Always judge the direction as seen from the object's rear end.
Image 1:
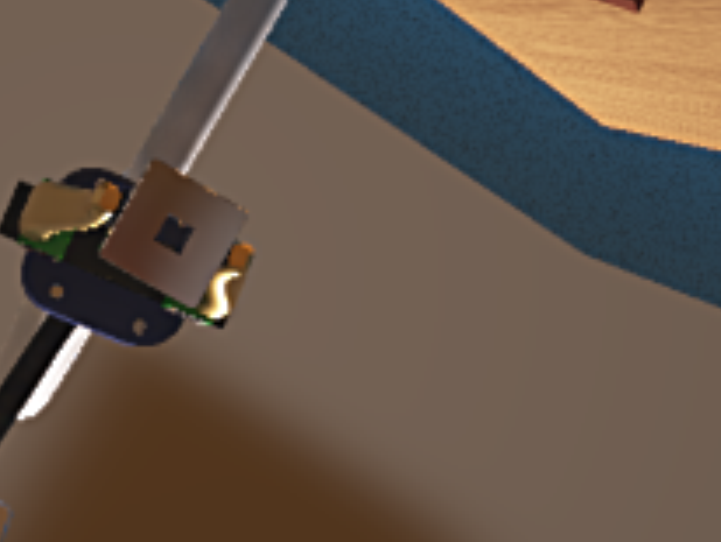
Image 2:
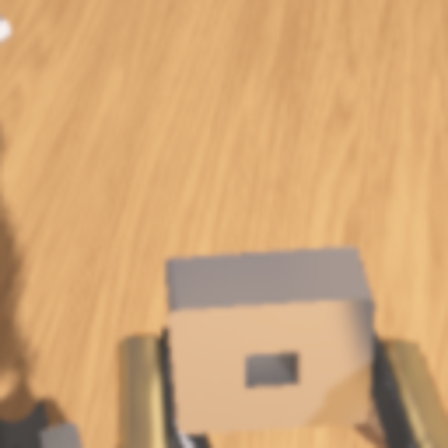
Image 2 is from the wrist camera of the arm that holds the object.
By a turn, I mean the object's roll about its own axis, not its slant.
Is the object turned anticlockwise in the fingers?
Yes
